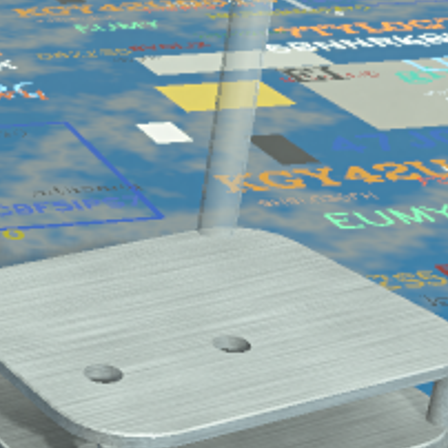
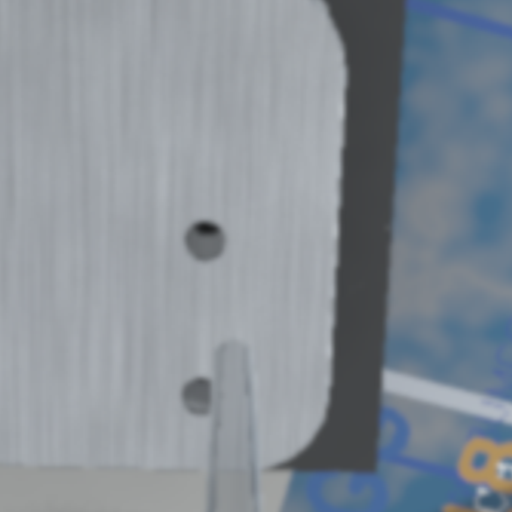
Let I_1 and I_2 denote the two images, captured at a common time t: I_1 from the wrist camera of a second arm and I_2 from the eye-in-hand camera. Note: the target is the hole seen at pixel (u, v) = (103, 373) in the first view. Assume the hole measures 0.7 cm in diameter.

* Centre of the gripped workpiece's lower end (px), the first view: (215, 231)
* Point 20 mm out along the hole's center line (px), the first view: (112, 270)
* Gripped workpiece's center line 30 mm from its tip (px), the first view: (243, 56)
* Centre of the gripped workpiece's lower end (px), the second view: (233, 359)
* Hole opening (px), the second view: (201, 396)
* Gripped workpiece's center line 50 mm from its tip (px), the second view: (234, 494)
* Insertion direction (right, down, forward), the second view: [-0.01, -0.27, 0.96]
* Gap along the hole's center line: 26 mm
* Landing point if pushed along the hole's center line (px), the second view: (233, 306)
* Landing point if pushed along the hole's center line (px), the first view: (198, 368)
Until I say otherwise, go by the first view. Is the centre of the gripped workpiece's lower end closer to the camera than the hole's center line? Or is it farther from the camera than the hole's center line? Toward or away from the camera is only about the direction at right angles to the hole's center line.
Farther
